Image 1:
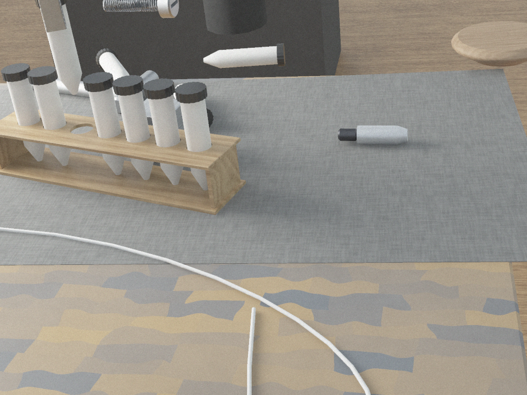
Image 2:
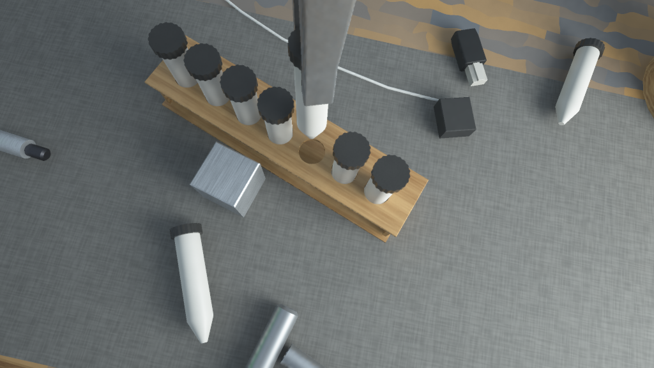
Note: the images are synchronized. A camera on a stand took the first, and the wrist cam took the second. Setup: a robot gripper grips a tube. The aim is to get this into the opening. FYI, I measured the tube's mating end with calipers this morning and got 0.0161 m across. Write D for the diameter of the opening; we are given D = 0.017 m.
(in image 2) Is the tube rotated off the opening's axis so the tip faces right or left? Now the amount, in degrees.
right, 1.1°
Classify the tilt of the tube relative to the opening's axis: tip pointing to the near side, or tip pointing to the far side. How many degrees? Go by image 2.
near side, 8.3°
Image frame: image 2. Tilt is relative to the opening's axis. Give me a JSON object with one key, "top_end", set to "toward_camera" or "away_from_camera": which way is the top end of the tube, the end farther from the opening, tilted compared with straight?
{"top_end": "away_from_camera"}
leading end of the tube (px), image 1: (74, 93)
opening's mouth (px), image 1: (81, 128)
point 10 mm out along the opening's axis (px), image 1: (78, 115)
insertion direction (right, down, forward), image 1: [0.10, 0.86, 0.51]
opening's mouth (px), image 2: (311, 151)
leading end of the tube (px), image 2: (311, 135)
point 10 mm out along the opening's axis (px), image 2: (312, 145)
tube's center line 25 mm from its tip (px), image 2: (311, 111)
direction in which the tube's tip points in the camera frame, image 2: [-0.04, 0.38, 0.92]
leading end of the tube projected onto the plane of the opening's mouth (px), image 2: (310, 151)
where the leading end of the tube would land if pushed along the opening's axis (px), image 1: (82, 128)
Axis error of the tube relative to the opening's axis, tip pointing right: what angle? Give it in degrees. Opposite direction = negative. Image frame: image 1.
0.9
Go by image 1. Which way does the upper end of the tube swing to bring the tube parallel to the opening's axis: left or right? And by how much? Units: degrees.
right, 0.9°
